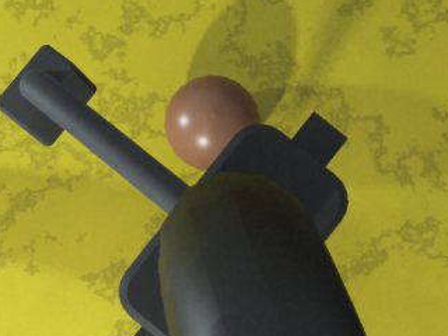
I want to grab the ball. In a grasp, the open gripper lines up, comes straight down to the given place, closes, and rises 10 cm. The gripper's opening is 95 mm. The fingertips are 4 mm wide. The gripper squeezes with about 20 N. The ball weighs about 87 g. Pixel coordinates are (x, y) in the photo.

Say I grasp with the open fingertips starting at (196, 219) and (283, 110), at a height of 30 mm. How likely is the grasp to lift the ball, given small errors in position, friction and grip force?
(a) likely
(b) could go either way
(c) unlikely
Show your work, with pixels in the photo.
Way in: clear.
The fingers overlap it by 15 mm from their tips.
They only catch its edge, so the first finger pushes it aside.
Answer: c
